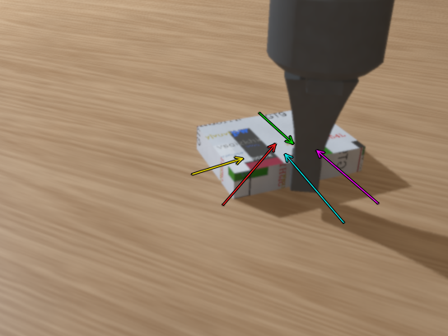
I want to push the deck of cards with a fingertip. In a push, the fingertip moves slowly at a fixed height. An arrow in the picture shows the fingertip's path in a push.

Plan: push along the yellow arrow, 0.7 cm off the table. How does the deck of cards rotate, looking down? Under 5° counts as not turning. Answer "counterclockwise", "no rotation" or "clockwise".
no rotation
